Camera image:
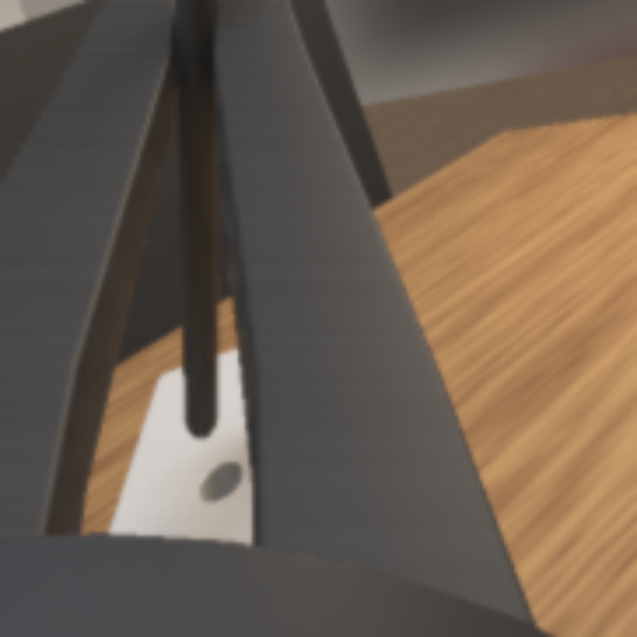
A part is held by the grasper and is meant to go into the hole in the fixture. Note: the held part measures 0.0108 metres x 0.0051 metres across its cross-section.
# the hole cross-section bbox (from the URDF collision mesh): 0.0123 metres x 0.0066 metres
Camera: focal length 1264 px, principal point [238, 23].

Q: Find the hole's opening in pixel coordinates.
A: [220, 481]

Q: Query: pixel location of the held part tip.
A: [201, 416]

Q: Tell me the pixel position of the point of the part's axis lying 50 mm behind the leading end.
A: [196, 115]

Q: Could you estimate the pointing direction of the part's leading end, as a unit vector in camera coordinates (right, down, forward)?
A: [0.00, 0.91, 0.41]

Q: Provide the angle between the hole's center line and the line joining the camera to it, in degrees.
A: 68°

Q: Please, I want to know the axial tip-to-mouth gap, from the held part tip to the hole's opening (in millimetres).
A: 9.7 mm

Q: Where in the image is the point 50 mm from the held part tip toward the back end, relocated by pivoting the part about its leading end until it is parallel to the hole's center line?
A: [84, 95]

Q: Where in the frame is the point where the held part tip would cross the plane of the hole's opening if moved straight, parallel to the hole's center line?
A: [223, 477]

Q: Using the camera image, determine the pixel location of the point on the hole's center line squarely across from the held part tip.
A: [198, 419]

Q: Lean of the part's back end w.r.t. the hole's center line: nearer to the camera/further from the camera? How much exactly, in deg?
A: Nearer, 25°

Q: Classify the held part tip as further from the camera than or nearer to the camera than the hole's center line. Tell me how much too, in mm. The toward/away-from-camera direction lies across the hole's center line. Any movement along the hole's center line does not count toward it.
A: Further, 0.9 mm

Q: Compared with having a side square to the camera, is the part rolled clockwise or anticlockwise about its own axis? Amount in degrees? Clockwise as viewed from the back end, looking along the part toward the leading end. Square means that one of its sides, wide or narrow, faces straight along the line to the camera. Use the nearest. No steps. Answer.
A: Clockwise, 2°

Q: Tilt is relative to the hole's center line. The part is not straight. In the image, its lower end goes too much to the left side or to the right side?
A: left

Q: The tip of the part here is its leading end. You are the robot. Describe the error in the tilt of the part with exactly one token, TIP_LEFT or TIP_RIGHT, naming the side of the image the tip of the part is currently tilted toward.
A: TIP_LEFT

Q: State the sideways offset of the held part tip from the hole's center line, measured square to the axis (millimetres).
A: 1.1 mm
